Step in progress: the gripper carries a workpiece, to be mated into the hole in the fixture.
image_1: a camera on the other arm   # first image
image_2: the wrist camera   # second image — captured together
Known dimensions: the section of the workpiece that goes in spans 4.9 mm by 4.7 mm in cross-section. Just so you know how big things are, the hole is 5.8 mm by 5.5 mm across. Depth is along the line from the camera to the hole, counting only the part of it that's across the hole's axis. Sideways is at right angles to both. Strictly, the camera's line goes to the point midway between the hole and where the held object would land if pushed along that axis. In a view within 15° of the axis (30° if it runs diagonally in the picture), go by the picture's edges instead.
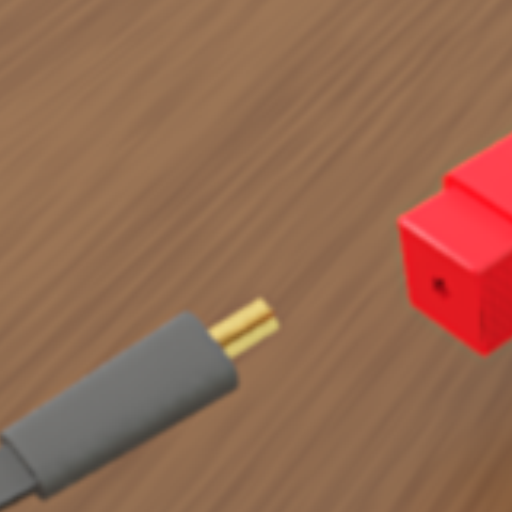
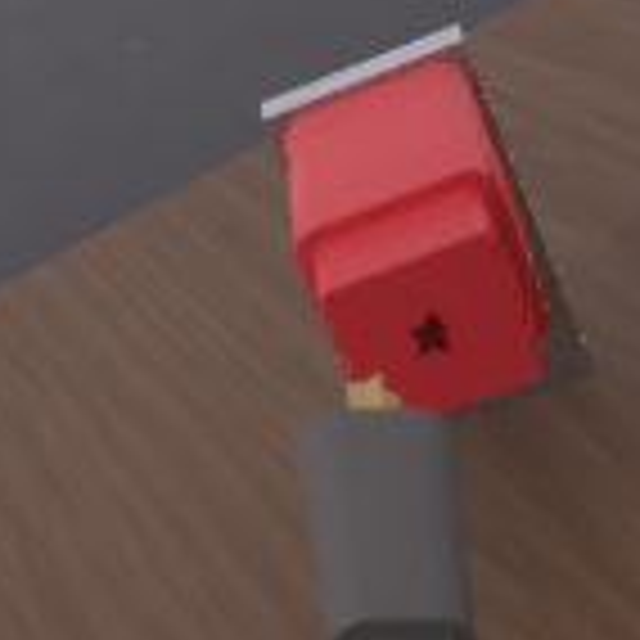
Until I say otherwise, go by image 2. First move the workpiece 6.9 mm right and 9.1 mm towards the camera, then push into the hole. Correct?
Not yet. That move goes the wrong way. Roll the workpiece 23° counterclockwise, as seen from its tail end. Move the workpiece 6.9 mm right and 9.1 mm away from the camera. Then slide it straight in.
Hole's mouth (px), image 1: (440,288)
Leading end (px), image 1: (269,314)
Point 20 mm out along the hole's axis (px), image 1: (337,357)
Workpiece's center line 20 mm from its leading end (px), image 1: (148,389)
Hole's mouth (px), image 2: (433,335)
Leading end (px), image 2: (369,396)
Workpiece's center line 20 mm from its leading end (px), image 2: (385,516)
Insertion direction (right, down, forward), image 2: [0.00, -0.45, 0.89]
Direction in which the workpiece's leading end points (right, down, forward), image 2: [0.00, -0.45, 0.89]
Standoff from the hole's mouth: 26.8 mm
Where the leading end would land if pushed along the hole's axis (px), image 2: (352,267)
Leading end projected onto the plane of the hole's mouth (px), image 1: (414,223)
